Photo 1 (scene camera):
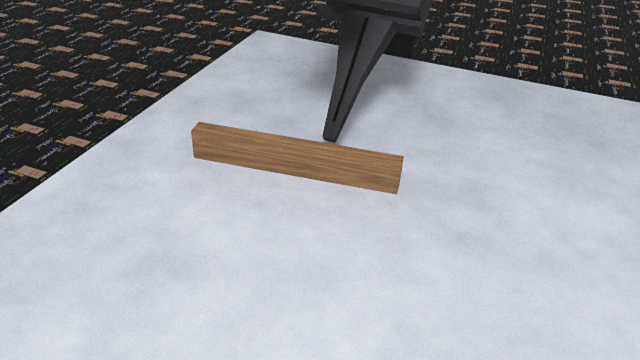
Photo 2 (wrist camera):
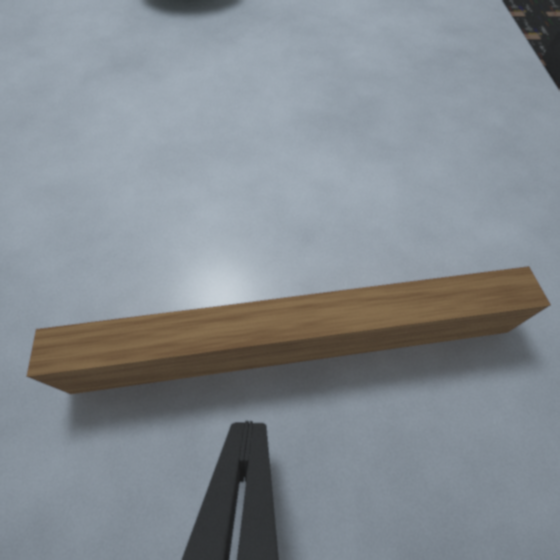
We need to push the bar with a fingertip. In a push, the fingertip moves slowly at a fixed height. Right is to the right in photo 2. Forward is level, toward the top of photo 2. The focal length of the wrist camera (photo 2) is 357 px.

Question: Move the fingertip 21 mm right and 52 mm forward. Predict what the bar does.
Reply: It slides, and turns clockwise by about 10° (seen from above).

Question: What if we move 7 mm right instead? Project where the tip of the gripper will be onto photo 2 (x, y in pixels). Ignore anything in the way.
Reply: (270, 430)

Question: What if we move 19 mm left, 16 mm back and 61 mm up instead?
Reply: (106, 493)
